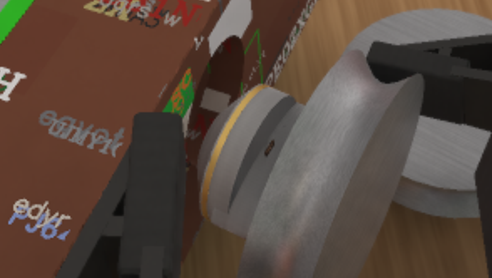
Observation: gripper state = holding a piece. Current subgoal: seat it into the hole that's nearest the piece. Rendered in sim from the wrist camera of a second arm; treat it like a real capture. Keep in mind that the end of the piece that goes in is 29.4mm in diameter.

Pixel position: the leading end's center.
(215, 141)
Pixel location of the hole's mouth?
(216, 100)
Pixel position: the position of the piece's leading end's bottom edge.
(201, 176)
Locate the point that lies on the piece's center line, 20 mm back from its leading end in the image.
(303, 181)
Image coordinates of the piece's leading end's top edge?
(230, 108)
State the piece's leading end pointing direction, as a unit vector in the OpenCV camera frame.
[-0.88, -0.33, 0.34]
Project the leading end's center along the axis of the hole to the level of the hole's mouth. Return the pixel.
(189, 132)
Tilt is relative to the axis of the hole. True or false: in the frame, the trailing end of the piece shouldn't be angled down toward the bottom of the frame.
True
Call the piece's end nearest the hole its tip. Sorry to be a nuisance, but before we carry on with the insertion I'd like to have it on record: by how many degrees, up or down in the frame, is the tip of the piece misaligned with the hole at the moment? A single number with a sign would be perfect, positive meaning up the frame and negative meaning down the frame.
+5°
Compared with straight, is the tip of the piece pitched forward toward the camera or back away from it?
The tip is pitched back away from the camera.
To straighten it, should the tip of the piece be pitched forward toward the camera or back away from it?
The tip should be pitched forward toward the camera.
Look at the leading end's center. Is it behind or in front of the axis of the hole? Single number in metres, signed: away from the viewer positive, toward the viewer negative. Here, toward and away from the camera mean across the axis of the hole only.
-0.0106
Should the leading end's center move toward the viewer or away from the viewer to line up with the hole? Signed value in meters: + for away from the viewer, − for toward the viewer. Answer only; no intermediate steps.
0.0106
